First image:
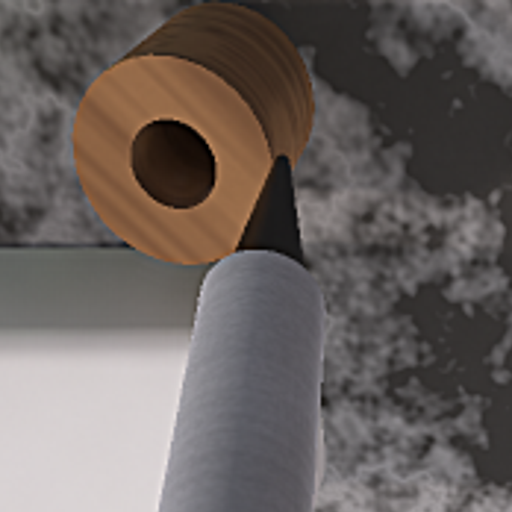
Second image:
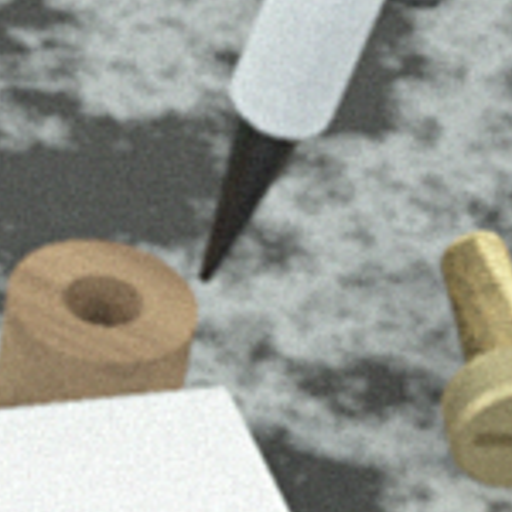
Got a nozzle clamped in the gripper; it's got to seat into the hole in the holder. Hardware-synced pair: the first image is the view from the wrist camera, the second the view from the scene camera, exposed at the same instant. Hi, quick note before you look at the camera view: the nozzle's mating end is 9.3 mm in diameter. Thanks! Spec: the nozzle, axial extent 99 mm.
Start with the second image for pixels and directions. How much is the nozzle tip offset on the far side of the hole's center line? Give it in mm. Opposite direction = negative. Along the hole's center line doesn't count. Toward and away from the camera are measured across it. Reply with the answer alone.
+6.3

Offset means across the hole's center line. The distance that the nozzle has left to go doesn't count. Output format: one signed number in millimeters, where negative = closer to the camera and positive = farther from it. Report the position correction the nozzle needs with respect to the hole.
-6.3

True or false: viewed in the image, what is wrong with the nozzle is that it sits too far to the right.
True

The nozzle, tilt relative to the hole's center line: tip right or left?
Left

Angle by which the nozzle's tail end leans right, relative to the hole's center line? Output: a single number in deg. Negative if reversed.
+9

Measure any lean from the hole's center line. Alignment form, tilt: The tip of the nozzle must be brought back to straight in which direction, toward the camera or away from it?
The tip must be brought back 7° toward the camera.

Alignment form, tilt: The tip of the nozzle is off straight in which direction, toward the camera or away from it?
The tip is off straight by 7° away from the camera.
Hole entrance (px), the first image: (173, 165)
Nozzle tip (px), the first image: (282, 161)
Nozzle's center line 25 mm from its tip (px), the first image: (268, 269)
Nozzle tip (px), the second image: (204, 278)
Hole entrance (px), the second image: (103, 300)
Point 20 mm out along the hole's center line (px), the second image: (125, 173)
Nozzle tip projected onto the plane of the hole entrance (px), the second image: (203, 287)
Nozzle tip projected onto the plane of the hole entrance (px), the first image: (284, 158)

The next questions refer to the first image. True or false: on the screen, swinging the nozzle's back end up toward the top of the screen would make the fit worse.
False

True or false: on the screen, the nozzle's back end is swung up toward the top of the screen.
False

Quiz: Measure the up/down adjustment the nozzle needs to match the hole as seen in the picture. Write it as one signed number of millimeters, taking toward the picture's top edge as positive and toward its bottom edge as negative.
-0.8 mm
